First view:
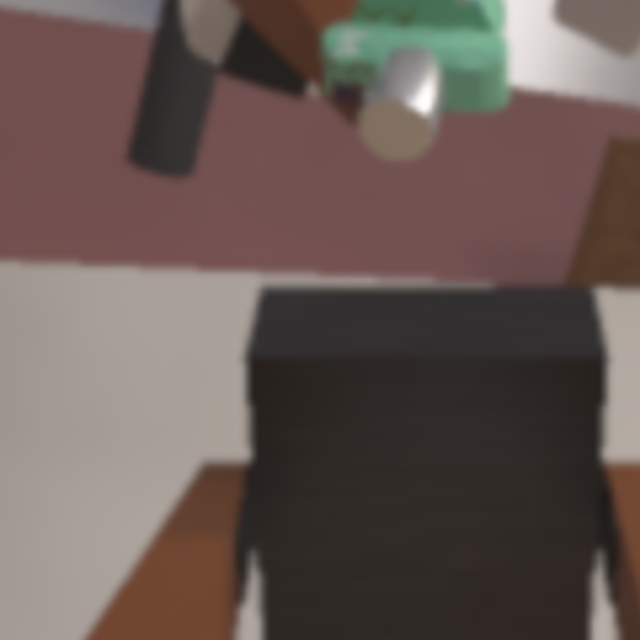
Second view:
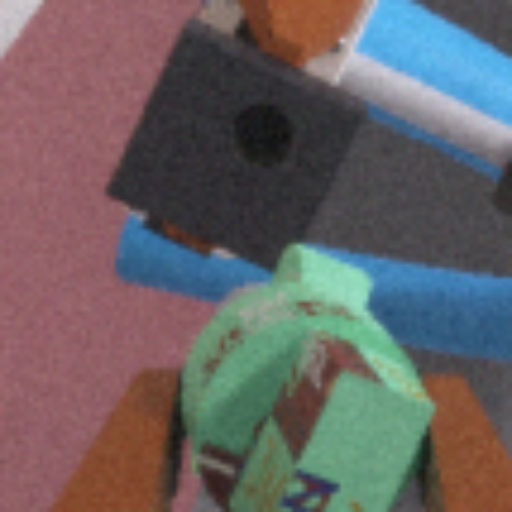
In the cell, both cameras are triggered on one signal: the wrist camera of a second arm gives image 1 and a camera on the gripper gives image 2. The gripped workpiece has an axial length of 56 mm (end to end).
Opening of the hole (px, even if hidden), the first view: [476, 408]
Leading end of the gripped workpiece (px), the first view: [395, 130]
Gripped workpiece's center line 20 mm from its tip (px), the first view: [415, 69]
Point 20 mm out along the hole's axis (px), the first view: [472, 321]
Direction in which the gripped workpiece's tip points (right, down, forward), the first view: [-0.15, 0.55, -0.82]
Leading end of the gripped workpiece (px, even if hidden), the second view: [253, 324]
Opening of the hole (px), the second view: [261, 136]
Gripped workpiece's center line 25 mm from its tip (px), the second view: [285, 382]
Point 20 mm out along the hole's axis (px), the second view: [257, 160]
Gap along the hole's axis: 68 mm
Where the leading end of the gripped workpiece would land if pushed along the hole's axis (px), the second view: [268, 201]
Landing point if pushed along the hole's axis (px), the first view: [380, 358]

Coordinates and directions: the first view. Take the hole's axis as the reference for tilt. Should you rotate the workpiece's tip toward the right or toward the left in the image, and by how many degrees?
Toward the right, 8.3°

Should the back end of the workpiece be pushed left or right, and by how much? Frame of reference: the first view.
Left, 8.3°

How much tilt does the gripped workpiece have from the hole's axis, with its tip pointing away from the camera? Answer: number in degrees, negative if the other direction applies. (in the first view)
+9.4

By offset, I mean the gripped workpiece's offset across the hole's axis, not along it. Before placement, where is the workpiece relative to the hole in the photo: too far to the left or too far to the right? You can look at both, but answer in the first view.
It's too far to the left.

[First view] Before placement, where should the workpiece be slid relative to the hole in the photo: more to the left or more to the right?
It should be slid more to the right.

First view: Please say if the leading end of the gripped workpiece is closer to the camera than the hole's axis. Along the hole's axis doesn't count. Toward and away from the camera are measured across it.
Yes

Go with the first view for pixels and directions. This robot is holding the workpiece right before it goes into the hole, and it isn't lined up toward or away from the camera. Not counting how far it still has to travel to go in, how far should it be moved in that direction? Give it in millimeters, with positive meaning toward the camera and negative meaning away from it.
-7 mm
